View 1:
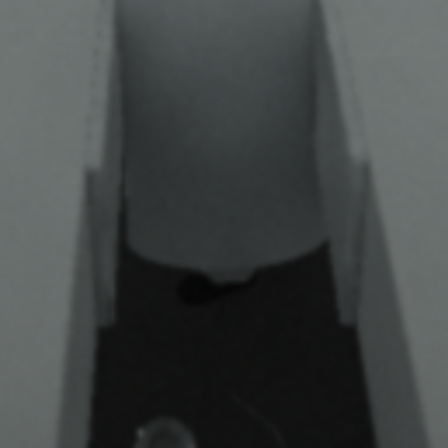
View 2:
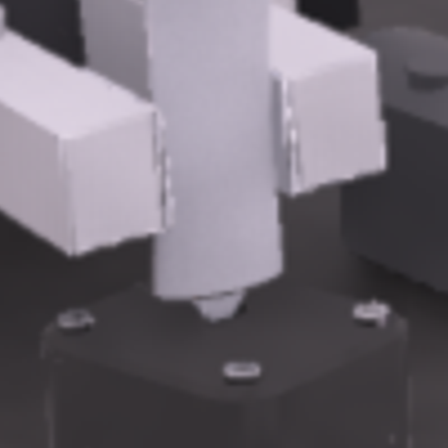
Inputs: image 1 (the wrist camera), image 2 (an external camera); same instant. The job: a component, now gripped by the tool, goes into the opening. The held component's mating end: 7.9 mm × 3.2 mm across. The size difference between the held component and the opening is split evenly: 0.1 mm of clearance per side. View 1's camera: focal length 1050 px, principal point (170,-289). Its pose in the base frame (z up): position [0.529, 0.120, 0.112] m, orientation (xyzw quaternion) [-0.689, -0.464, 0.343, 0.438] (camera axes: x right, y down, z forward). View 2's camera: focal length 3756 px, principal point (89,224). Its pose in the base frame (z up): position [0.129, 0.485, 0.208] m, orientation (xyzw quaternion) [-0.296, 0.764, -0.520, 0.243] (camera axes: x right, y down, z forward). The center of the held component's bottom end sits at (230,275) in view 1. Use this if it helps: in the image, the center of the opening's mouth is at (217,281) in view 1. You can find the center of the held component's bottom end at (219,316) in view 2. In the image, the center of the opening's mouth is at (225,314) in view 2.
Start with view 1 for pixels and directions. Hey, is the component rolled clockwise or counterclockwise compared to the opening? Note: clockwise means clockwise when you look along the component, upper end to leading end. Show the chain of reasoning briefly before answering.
Across its leading end, its midline runs from (211,275) to (249,274)
Matched to the opening, that would run from (212,281) to (248,268)
So it's rolled about 20° clockwise
Final answer: Clockwise
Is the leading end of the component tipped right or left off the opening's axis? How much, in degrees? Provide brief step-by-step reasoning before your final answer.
Leading end at (230,275)
20 mm back along its center line: (219,108)
If it were straight, that would be at (220,115)
The difference has a component of 0.2 px left
At about 11.07 px/mm, that's 0.2 / 11.07 = 0.0 mm
Its upper end leans asin(0.0 / 20) = 0° that way
Final answer: 0 degrees
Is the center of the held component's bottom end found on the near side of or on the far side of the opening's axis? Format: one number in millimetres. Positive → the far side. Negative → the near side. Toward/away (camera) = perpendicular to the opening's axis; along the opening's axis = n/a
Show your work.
View 1: leading end at (230,275), opening at (217,281)
View 2: leading end at (219,316), opening at (225,314)
Let g be the gap along the axis, d the offset away from view 1's camera, and s the offset to the right in view 1
s ≈ 1.3 mm
In view 1 it looks 0.5 mm out along the axis: 0.63 g + 0.78 d - 0.01 s = 0.5
In view 2 it looks -0.2 mm out along the axis: 0.93 g - 0.33 d - 0.17 s = -0.2
Solving: g = 0.2 mm, d = 0.5 mm
Final answer: 0.5
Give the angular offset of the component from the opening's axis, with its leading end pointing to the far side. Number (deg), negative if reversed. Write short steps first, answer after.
Leading end at (230,275)
20 mm back along its center line: (219,108)
If it were straight, that would be at (220,115)
The difference has a component of 7.0 px to the far side
At about 8.15 px/mm, that's 7.0 / 8.15 = 0.9 mm
Its upper end leans asin(0.9 / 20) = 3° that way, so its leading end points to the near side
Final answer: -3
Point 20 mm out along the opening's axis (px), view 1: (206,122)
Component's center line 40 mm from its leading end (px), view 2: (209,37)
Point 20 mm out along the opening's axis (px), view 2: (218,175)
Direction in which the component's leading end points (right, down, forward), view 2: [0.04, 0.93, 0.38]
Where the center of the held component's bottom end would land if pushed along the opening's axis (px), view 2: (219,317)
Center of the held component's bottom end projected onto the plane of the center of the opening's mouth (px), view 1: (230,276)
